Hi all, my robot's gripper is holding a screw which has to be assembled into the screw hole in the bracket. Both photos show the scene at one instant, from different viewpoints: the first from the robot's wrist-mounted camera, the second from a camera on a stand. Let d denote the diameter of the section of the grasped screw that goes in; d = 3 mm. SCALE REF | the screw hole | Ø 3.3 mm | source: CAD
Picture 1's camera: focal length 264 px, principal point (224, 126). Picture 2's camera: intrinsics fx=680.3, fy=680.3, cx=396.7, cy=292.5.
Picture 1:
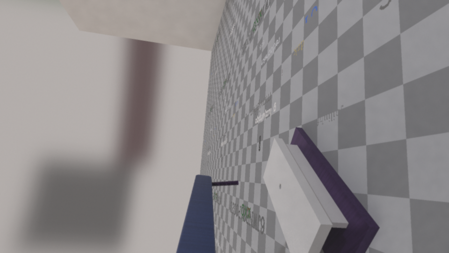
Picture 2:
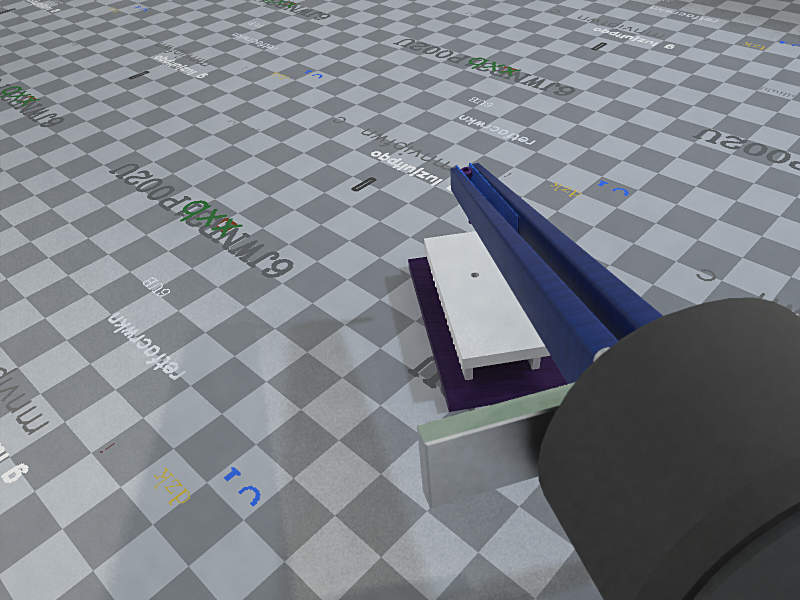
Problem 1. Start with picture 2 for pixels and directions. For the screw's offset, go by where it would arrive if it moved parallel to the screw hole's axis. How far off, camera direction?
1.5 mm too far from the camera.
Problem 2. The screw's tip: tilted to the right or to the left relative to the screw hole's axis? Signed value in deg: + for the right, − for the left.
6
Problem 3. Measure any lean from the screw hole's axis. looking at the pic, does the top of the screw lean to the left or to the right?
left
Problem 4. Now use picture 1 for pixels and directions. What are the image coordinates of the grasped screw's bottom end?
(238, 182)
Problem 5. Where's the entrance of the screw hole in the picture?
(280, 186)
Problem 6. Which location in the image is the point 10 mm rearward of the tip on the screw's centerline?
(221, 183)
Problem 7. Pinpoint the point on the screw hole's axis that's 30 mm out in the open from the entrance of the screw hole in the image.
(232, 182)
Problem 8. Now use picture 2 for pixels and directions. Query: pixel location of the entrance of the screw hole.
(474, 274)
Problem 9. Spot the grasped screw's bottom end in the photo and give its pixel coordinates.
(472, 222)
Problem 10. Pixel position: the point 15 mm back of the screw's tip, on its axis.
(468, 191)
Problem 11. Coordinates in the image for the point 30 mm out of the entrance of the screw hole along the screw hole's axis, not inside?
(476, 215)
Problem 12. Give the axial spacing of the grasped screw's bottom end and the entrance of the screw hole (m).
0.0259
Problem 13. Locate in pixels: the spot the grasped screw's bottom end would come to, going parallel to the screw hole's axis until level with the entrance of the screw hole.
(471, 272)
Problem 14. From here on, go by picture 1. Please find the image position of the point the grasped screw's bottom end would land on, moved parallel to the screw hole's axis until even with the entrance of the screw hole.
(278, 185)
